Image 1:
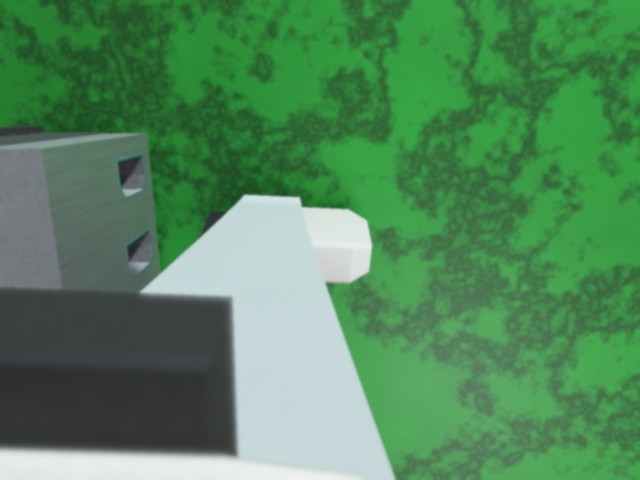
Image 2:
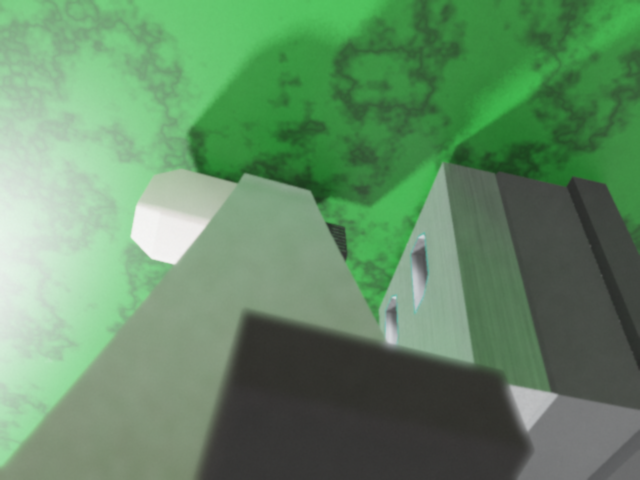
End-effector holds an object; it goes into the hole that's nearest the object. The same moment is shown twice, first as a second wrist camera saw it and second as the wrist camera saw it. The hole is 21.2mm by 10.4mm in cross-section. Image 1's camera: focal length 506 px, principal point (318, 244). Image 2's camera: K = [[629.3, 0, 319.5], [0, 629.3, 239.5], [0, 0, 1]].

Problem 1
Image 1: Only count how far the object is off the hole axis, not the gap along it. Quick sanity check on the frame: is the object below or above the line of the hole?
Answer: Above
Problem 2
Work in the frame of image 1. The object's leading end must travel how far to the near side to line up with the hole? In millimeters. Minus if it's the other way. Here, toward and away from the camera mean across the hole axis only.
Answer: 1.5
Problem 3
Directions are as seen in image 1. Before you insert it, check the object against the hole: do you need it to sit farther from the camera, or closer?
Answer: Closer
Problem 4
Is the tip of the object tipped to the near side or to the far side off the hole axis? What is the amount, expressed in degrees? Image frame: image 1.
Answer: 1° to the near side
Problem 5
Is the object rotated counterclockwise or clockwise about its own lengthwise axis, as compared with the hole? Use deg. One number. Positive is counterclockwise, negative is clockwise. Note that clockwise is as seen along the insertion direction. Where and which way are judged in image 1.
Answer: 13
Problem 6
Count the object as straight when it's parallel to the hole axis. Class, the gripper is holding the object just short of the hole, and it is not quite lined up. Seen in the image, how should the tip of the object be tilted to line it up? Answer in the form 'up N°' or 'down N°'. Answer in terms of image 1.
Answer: down 3°
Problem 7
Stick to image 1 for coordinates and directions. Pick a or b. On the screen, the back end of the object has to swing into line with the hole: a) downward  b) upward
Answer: b
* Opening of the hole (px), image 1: (140, 253)
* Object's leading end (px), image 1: (205, 238)
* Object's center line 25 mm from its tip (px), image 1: (284, 242)
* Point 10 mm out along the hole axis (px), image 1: (173, 252)
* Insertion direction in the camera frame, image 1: [-1.00, 0.01, -0.01]
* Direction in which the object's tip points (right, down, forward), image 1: [-1.00, -0.04, -0.03]
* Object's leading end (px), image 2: (340, 256)
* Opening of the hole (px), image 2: (419, 267)
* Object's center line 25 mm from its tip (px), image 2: (246, 231)
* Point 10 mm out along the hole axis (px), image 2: (381, 260)
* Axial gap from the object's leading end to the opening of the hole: 19.8 mm
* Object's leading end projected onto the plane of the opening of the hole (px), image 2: (414, 271)
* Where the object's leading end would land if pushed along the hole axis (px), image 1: (142, 239)
